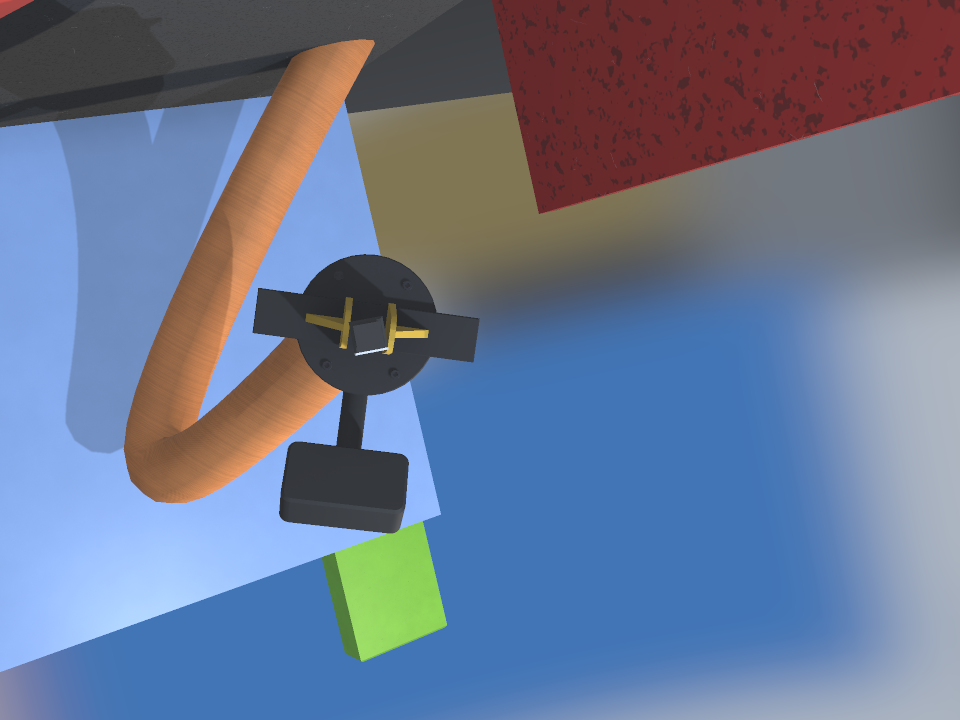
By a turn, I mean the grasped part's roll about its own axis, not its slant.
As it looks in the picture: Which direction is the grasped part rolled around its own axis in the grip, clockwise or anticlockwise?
Anticlockwise
